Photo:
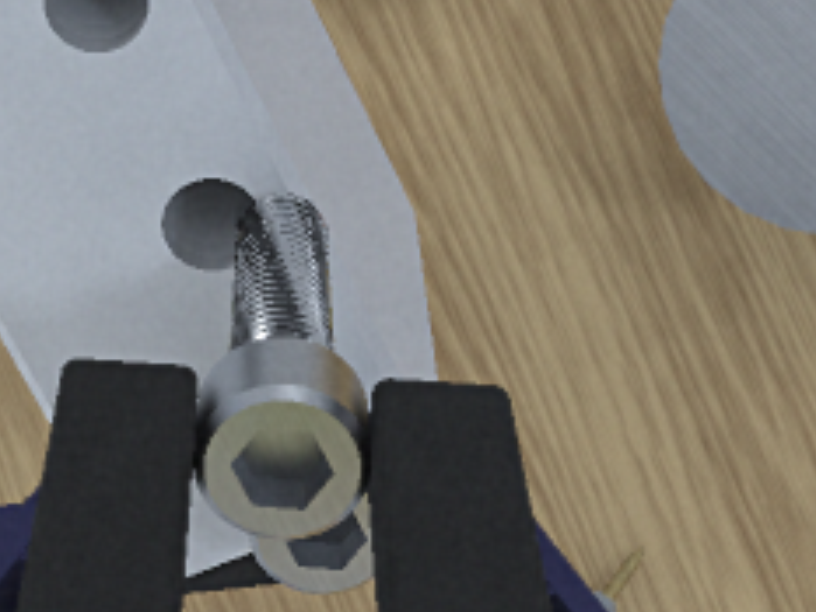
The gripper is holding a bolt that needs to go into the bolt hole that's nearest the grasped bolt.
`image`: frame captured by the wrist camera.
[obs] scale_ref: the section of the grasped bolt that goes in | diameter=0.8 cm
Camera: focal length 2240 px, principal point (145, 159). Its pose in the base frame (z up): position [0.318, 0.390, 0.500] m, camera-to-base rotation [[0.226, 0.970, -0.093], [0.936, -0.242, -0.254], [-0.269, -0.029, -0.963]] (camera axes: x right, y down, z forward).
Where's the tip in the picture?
(281, 234)
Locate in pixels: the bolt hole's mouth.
(212, 225)
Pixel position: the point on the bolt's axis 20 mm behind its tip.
(281, 342)
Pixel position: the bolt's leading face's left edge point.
(236, 232)
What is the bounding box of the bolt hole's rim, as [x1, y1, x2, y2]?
[161, 178, 263, 270]
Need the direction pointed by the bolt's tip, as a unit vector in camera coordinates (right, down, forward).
[0.05, -0.39, 0.92]
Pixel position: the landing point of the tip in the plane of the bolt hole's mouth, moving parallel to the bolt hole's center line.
(281, 228)
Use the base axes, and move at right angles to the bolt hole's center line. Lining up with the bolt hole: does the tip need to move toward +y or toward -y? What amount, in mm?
5.5 mm -y
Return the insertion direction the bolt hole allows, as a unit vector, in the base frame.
[-0.45, -0.09, -0.89]
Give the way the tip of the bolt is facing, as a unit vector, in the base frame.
[-0.45, -0.09, -0.89]
